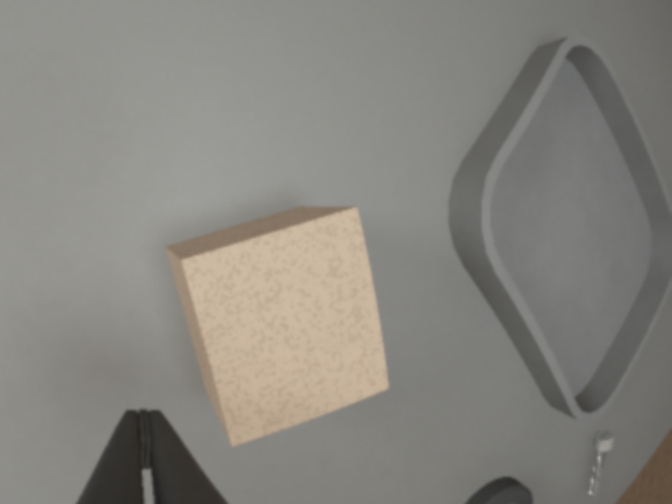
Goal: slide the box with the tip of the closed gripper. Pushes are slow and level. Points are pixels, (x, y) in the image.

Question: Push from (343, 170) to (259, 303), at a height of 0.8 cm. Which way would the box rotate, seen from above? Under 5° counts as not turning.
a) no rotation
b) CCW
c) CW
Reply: b
